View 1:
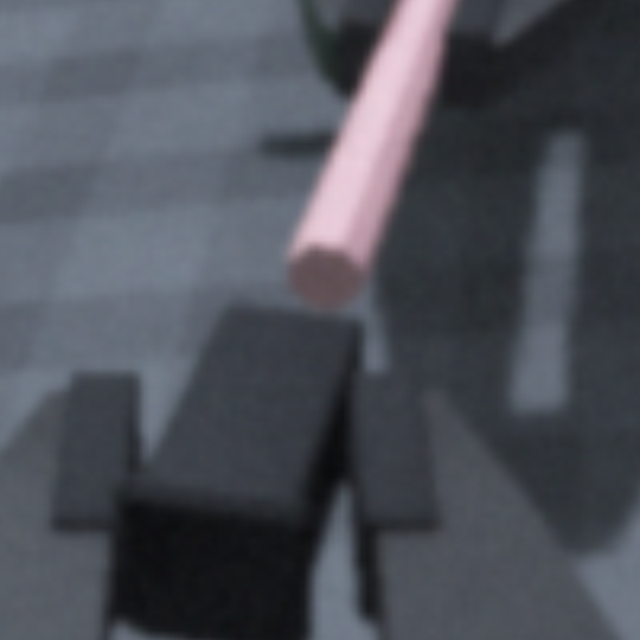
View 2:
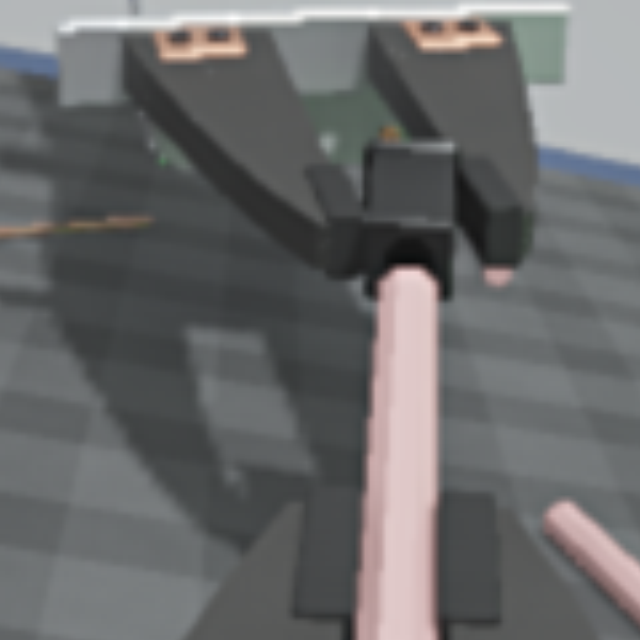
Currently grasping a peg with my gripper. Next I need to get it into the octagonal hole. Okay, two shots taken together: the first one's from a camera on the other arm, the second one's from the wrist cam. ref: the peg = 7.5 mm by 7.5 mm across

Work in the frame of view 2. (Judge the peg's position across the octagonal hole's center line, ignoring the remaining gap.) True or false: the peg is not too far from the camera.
True

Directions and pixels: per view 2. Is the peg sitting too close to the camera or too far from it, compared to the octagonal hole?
Too close

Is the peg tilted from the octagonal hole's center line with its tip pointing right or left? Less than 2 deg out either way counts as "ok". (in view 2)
ok

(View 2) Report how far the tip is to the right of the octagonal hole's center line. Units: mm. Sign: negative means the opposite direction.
-0.1

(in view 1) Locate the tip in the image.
[324, 277]

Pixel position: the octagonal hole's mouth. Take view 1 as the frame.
[293, 368]

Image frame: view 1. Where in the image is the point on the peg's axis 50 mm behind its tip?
[402, 80]

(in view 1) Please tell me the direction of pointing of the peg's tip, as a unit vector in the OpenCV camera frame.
[-0.23, 0.43, -0.87]

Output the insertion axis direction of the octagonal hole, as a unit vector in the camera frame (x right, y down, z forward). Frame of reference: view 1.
[-0.23, 0.43, -0.87]

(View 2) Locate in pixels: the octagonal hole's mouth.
[409, 262]

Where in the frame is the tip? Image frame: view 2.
[407, 293]

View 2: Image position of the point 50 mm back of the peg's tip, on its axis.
[401, 483]

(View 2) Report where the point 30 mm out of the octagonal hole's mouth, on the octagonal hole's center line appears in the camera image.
[406, 355]

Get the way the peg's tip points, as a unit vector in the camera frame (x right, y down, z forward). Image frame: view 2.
[0.02, -0.43, 0.90]

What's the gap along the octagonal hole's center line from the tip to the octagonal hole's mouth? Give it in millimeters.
14.5 mm

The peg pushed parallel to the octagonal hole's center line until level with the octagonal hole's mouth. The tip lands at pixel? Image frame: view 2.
[409, 251]

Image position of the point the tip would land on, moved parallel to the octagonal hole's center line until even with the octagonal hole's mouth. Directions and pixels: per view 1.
[294, 352]
